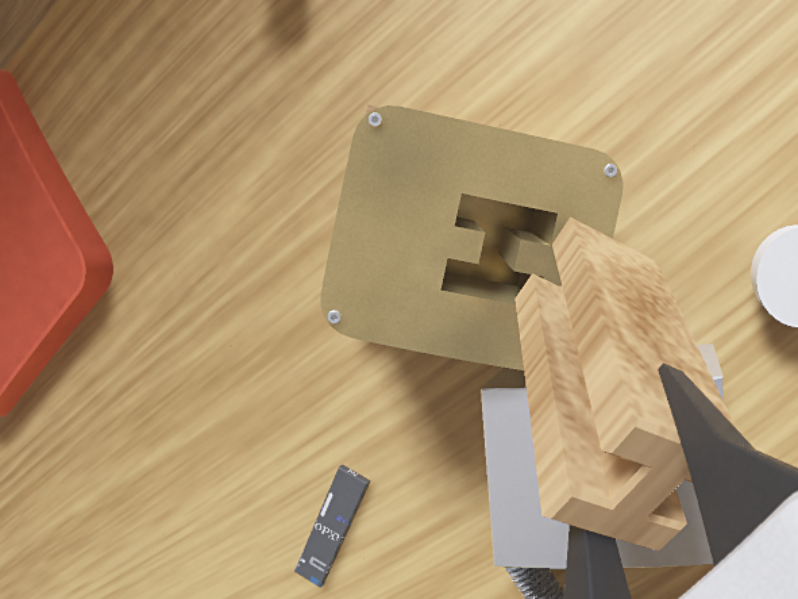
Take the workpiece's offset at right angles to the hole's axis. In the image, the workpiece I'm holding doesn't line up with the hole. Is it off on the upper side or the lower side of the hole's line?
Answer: lower
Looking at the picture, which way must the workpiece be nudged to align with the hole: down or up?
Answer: Up
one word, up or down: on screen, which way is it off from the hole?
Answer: down
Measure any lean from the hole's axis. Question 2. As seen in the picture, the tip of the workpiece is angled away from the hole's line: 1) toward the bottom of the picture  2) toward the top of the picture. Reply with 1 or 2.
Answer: 2
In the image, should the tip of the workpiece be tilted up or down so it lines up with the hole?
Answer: down
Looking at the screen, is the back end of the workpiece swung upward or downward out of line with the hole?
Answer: downward
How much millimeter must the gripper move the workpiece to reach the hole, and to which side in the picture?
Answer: 23 mm to the left
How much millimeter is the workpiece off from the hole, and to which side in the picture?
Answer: 23 mm to the right
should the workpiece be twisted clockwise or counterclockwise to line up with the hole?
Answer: counterclockwise
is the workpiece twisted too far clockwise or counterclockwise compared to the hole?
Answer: clockwise
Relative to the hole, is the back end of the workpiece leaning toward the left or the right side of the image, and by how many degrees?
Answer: Toward the left side, 4.0 degrees
